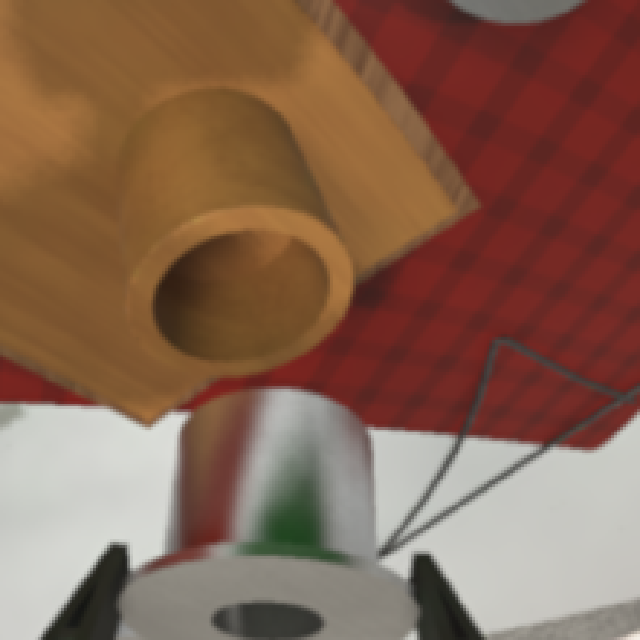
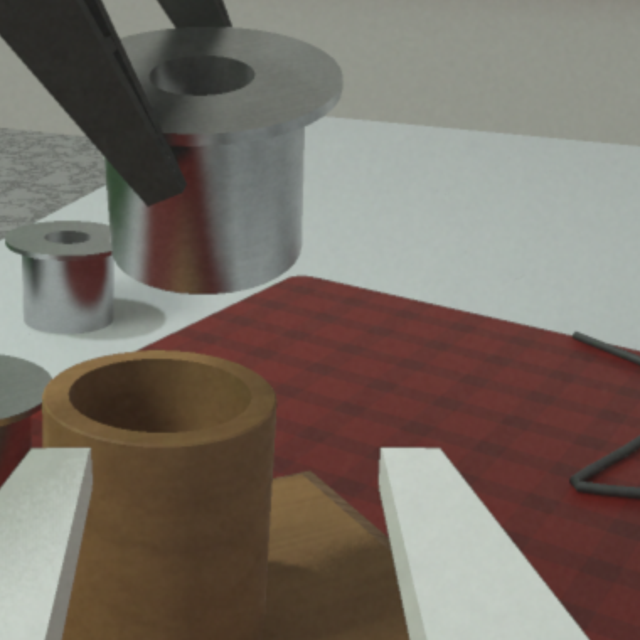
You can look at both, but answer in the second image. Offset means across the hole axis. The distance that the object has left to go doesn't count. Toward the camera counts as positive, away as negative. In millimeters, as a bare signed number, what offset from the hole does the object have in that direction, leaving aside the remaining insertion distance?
1.9

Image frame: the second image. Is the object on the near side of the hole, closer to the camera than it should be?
Yes

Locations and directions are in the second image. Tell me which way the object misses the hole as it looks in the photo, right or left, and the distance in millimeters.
Right, 7.9 millimeters

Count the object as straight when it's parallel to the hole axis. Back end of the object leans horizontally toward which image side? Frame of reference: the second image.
Left

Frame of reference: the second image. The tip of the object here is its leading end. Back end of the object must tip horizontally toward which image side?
Right

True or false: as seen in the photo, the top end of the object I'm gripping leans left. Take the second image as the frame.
True

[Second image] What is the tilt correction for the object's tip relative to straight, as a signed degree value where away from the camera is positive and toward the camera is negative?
-14°

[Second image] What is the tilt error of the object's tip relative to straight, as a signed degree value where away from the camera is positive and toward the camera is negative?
+14°
